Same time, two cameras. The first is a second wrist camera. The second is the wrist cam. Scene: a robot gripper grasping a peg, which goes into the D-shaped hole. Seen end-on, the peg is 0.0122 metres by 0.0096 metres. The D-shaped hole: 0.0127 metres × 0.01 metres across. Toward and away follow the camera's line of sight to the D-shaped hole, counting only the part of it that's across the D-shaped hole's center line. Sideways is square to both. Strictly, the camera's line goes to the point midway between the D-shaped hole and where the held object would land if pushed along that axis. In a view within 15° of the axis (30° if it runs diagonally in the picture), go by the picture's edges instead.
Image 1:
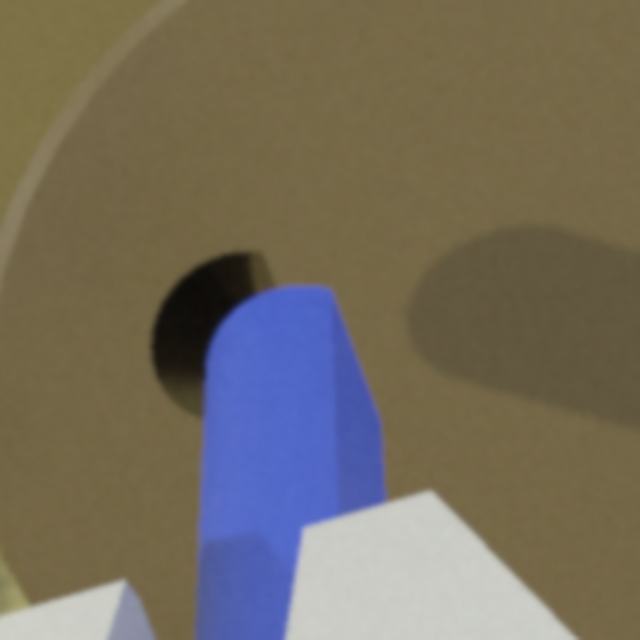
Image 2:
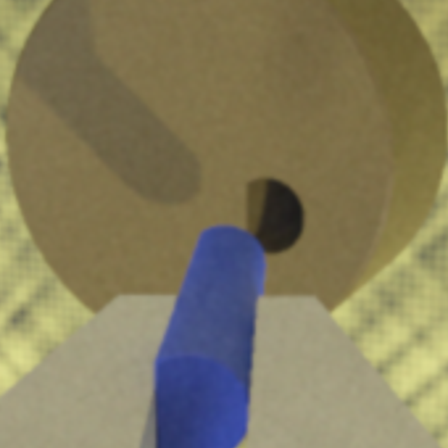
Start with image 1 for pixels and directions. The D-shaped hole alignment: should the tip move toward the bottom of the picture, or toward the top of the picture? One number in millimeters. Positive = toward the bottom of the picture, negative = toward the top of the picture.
4.1
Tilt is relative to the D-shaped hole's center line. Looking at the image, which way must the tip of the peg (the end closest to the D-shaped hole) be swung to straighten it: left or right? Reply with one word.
left
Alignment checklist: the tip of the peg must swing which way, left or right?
left
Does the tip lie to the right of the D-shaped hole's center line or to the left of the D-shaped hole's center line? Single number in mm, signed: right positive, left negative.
-0.9
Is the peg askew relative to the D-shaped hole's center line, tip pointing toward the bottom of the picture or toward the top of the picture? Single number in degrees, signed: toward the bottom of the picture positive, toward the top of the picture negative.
-7
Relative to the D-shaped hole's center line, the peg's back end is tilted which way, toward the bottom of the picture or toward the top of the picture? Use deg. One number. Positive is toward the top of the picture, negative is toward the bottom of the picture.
-7
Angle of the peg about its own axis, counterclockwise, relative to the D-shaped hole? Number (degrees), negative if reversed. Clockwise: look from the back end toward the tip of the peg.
1
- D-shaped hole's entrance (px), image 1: (238, 338)
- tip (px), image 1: (304, 369)
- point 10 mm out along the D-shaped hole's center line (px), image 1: (284, 388)
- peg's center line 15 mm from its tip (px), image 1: (305, 490)
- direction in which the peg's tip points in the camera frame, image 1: [-0.08, -0.52, 0.85]
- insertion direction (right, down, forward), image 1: [-0.39, -0.39, 0.84]
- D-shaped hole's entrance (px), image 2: (267, 216)
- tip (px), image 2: (224, 264)
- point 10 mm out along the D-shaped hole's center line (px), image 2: (245, 228)
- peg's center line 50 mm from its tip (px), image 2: (201, 362)
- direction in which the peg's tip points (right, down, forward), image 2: [-0.04, -0.24, 0.97]
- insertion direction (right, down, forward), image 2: [0.30, -0.24, 0.92]
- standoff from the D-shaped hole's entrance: 17.2 mm
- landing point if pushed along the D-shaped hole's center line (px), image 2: (265, 241)
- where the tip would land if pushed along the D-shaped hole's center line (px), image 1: (224, 284)
